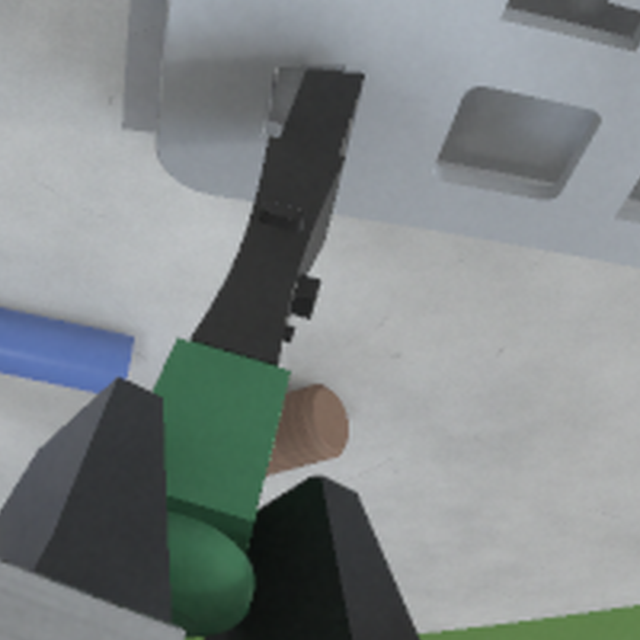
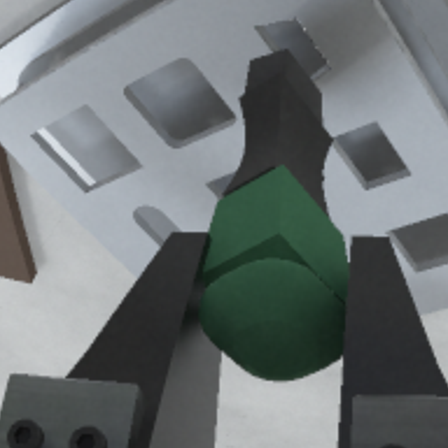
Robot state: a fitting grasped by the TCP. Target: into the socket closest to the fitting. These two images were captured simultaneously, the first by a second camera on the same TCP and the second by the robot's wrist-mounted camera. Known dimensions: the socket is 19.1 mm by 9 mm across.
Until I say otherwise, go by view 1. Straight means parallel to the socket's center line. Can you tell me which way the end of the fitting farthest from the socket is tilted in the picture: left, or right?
Left

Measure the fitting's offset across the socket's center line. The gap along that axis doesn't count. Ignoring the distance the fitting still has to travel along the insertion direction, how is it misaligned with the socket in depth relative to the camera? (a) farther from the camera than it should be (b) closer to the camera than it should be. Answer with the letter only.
b

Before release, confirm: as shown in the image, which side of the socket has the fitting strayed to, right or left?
Right

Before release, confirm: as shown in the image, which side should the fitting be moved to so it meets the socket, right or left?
Left

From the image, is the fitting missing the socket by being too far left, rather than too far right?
No
